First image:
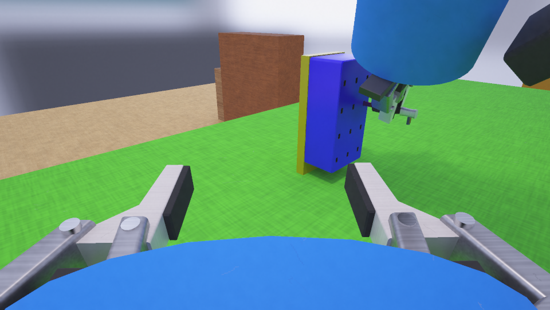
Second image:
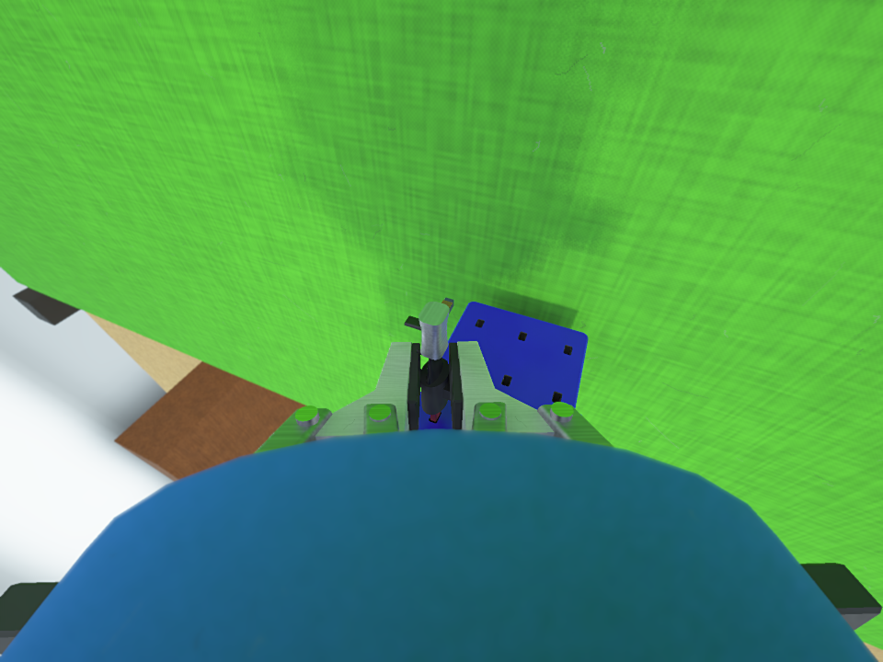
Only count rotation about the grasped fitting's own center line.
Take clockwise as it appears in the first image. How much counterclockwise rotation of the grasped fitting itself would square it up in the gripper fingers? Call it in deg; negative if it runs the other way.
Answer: 24.0
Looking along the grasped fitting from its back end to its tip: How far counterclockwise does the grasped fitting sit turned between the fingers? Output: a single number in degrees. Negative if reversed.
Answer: -24.0
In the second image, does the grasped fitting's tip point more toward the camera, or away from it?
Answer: Away
